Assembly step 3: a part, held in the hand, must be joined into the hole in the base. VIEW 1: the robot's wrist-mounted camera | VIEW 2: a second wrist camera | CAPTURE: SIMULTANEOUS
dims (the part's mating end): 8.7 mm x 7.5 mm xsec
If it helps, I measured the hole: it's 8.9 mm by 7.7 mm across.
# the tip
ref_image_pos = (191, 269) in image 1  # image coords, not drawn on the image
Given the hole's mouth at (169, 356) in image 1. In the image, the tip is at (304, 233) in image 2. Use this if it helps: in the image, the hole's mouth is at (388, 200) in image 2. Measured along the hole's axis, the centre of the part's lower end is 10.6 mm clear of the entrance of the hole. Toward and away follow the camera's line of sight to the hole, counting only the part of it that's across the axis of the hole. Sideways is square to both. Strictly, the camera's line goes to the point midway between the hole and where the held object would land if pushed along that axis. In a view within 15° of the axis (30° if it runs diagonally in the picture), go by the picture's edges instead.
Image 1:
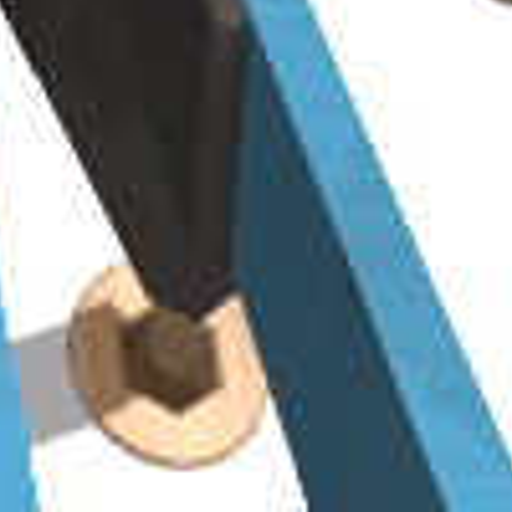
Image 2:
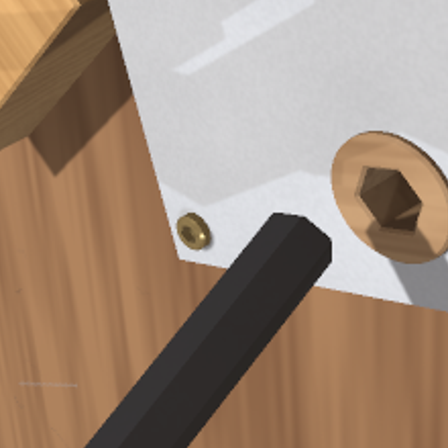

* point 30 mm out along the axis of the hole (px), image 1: (248, 214)
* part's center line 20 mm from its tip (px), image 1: (147, 173)
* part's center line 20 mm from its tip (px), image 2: (204, 360)
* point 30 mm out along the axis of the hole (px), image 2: (205, 313)
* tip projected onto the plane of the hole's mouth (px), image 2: (365, 196)
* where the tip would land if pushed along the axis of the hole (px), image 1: (166, 316)

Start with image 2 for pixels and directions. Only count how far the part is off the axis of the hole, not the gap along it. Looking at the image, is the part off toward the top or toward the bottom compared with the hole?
It's off toward the top of the image.

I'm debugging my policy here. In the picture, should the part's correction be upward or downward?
Downward

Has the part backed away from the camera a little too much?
Yes

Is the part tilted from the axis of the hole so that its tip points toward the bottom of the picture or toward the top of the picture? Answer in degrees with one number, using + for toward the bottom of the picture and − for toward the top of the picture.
-18

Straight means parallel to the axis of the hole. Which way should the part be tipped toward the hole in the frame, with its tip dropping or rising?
dropping

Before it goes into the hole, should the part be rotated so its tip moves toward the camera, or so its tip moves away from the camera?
It should be rotated so its tip moves away from the camera.
